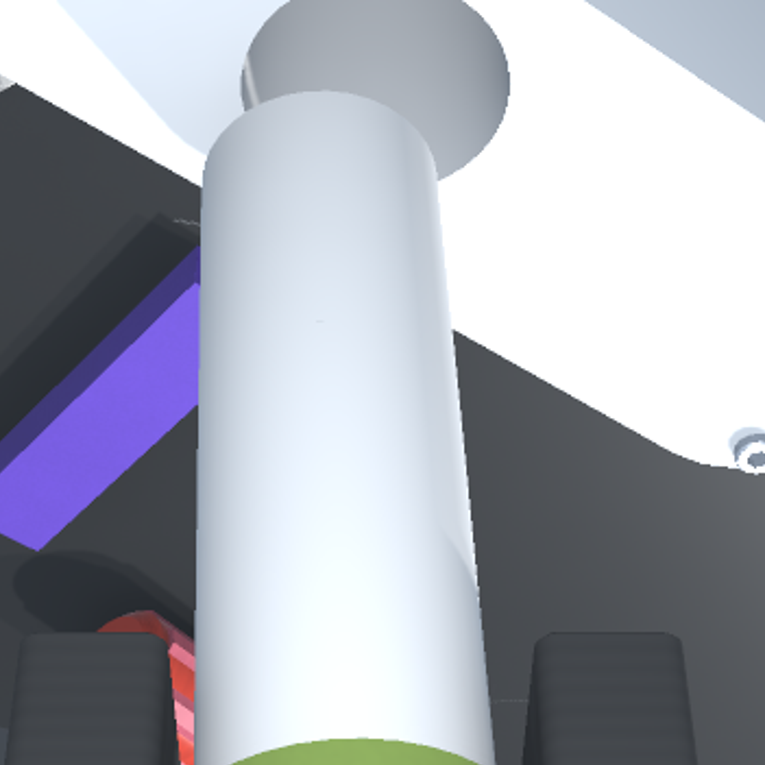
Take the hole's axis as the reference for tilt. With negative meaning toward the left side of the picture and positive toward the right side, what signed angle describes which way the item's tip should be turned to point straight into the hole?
+2°
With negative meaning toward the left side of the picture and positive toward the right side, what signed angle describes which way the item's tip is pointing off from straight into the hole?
-2°
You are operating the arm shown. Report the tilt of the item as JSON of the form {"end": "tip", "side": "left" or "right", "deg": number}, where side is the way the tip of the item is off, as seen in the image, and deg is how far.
{"end": "tip", "side": "left", "deg": 2}
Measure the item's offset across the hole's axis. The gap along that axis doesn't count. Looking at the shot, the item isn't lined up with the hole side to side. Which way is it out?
Left
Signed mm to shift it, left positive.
-4.7 mm
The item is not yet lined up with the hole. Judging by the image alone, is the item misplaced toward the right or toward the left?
Toward the left
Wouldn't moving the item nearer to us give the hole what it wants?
Yes
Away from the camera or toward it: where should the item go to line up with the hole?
Toward it
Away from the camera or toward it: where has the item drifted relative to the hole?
Away from it
